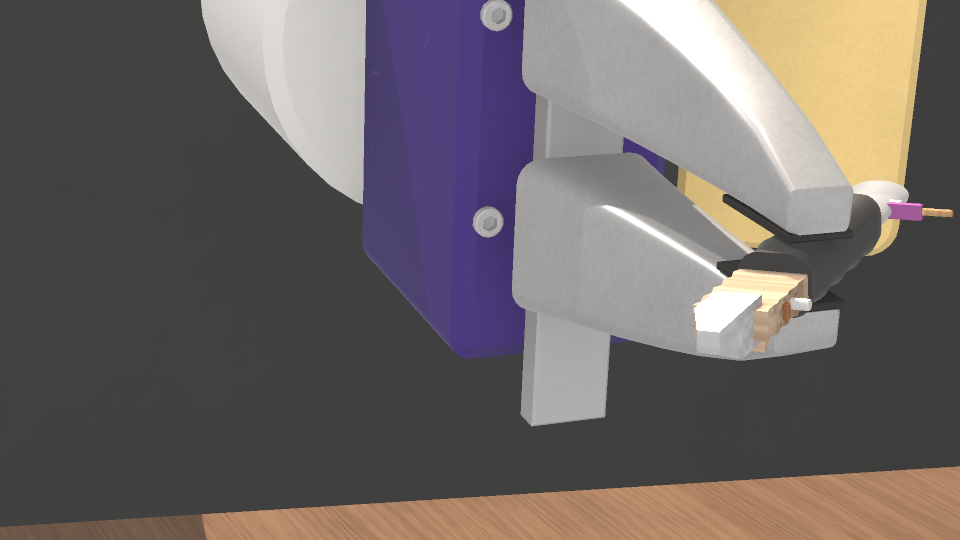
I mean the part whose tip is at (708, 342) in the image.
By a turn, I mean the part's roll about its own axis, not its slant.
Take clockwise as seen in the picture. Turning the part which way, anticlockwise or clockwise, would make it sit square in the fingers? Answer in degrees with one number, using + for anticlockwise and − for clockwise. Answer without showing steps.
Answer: -7.1
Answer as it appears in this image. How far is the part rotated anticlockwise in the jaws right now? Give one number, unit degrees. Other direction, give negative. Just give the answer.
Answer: 7.1
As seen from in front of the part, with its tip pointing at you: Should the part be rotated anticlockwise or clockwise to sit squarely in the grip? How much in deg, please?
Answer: clockwise, 7.1°
